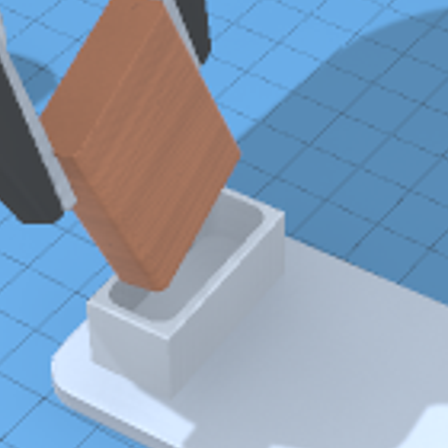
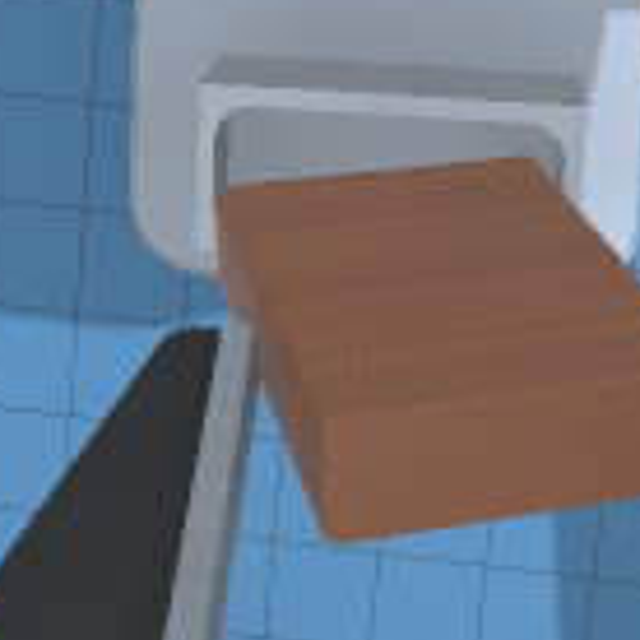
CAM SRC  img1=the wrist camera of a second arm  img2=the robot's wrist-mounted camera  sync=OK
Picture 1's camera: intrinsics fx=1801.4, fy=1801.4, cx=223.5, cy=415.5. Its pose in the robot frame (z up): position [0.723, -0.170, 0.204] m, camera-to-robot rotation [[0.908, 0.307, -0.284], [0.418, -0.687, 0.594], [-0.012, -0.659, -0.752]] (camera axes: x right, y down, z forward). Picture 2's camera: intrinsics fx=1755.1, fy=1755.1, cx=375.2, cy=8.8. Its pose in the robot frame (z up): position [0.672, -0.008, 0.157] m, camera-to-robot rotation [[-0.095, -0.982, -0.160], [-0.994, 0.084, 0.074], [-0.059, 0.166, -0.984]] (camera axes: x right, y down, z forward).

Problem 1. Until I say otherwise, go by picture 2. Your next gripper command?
Tilt the held workpiece's rear end 20.2° left and 6.1° toward the camera, pivoting on its leading end. Turn it 3.1° clockwise, as seen from its rear end. Shift the held workpiece 1.0 mm toward the camera. Then push it straight in.
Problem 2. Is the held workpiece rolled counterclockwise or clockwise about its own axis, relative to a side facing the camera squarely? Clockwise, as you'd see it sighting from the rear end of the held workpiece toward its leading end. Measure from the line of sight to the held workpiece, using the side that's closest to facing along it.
clockwise
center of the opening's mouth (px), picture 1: (187, 254)
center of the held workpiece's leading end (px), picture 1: (180, 214)
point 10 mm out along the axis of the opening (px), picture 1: (186, 204)
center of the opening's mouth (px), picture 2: (387, 182)
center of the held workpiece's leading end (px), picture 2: (381, 220)
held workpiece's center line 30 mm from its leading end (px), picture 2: (511, 427)
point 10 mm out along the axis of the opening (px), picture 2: (380, 217)
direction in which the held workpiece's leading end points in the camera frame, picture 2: [-0.27, -0.32, 0.91]
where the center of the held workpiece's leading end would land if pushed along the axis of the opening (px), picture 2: (386, 194)
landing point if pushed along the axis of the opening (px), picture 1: (182, 252)
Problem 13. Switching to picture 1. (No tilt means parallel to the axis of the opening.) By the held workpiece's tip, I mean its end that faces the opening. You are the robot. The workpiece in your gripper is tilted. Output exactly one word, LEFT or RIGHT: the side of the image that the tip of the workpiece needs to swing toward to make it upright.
LEFT
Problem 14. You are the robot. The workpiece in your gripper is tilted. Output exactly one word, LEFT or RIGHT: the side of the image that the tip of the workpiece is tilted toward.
RIGHT
